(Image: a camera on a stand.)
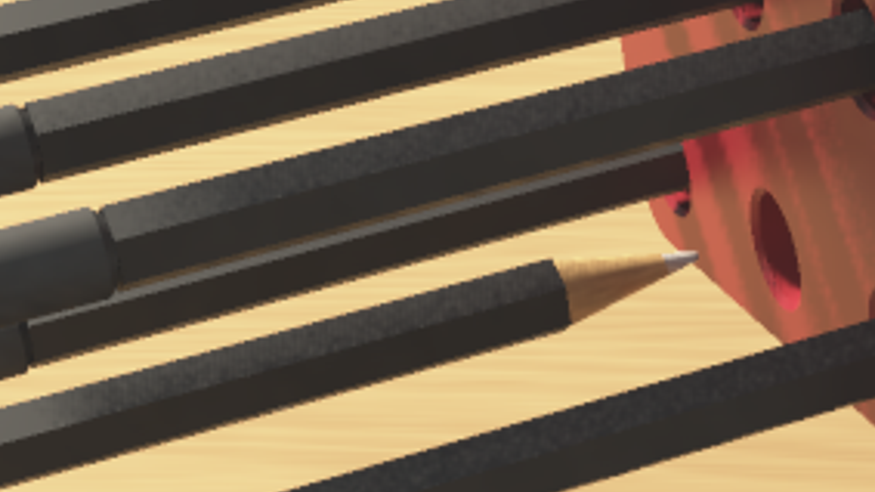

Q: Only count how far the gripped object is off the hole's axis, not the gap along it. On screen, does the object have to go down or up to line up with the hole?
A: Down
